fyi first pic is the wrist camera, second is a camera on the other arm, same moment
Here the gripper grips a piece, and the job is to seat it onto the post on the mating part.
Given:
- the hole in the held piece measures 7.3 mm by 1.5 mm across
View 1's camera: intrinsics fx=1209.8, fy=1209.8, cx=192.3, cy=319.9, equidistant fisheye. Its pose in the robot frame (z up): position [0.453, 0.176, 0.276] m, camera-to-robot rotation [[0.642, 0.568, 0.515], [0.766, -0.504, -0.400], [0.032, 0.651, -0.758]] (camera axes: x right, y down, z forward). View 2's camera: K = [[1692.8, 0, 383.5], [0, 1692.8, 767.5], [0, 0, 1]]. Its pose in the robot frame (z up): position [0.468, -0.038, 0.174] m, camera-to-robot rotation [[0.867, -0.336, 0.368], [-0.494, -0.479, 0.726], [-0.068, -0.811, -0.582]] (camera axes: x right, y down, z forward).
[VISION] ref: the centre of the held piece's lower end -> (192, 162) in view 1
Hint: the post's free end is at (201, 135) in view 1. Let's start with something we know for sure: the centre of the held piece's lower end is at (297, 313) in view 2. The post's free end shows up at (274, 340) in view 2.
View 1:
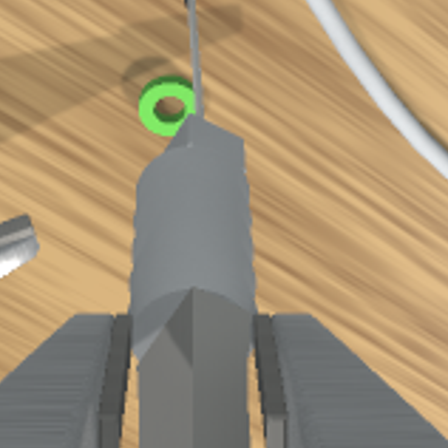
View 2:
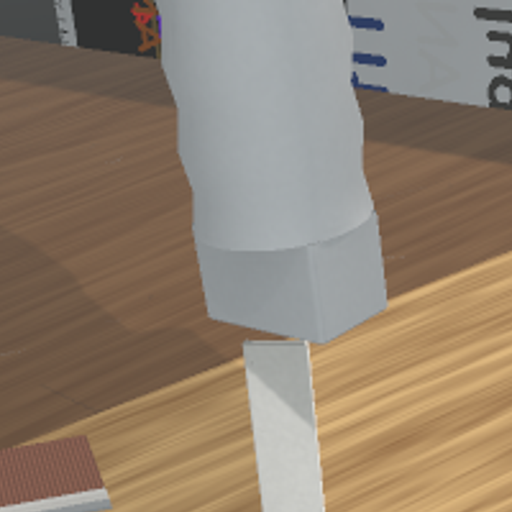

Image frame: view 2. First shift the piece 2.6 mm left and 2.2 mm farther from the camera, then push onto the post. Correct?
Not yet. Tilt the piece's tail end 3 deg right, pivoting on its leading end. Turn it 30 deg counterclockwise, as seen from its tail end. Then make that move, and slide it straight on.
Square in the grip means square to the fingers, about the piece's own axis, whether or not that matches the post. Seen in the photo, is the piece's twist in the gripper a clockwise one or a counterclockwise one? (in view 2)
It's a clockwise twist.
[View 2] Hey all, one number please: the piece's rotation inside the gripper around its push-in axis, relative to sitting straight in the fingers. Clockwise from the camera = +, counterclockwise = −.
30°
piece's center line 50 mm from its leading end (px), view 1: (192, 363)
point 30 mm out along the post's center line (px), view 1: (209, 246)
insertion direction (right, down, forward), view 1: [-0.03, -0.65, 0.76]
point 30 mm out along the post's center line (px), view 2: (240, 30)
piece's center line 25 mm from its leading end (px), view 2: (258, 54)
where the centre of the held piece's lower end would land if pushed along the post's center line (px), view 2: (301, 346)
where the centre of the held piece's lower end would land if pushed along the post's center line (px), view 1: (191, 151)
